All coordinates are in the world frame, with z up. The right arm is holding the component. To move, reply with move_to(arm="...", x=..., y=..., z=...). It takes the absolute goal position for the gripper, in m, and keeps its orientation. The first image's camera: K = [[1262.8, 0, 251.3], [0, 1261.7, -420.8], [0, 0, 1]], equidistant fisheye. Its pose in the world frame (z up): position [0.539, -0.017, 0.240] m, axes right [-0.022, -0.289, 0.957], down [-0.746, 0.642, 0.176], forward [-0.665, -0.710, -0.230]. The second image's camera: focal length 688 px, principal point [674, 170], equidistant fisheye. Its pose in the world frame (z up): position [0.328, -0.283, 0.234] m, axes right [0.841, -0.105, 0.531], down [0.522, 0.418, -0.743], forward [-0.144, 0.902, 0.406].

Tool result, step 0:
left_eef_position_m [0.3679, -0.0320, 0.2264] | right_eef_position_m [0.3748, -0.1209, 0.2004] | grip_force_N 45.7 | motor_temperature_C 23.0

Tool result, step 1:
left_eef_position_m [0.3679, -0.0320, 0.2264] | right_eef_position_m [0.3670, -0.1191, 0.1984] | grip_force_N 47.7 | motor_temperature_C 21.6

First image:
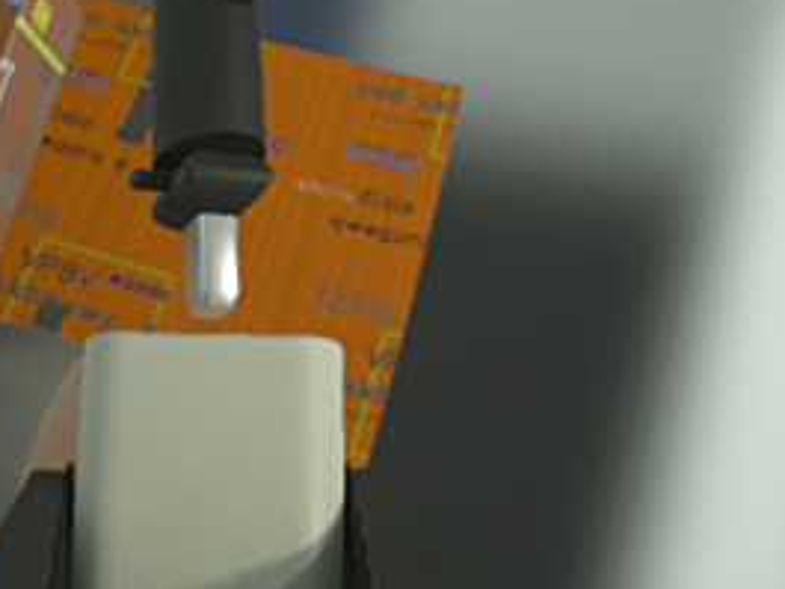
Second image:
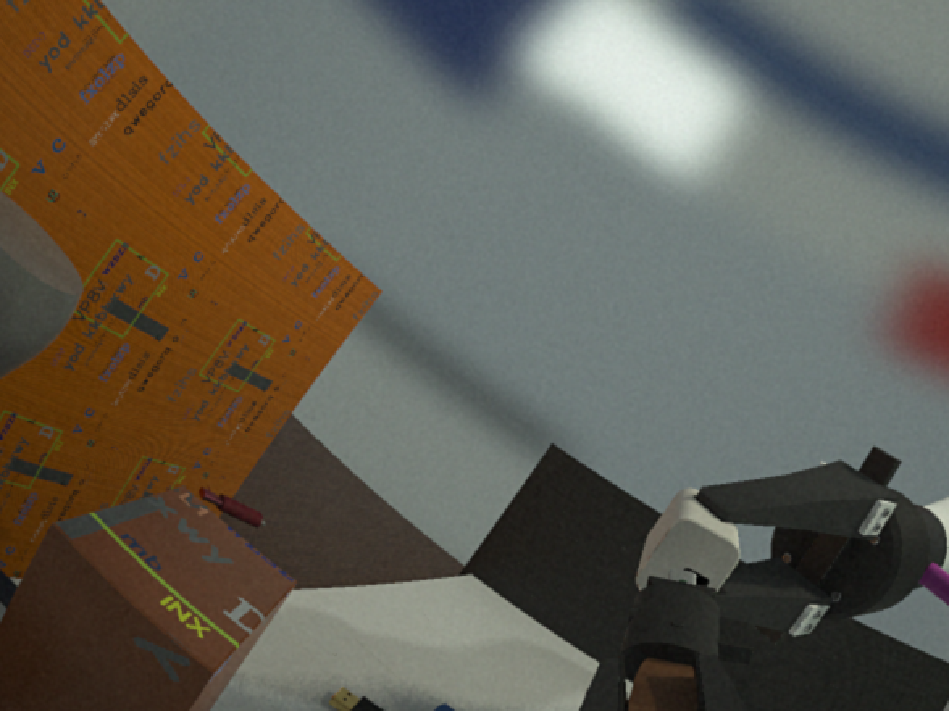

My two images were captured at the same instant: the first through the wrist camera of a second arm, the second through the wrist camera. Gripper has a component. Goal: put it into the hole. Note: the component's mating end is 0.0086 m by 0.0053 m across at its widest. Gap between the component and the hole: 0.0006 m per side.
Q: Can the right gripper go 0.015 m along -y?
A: move_to(arm="right", x=0.3670, y=-0.1341, z=0.1984)

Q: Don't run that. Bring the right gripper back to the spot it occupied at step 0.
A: move_to(arm="right", x=0.3748, y=-0.1209, z=0.2004)

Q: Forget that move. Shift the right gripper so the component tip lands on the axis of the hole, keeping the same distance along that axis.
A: move_to(arm="right", x=0.3724, y=-0.1186, z=0.1965)

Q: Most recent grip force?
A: 47.7 N
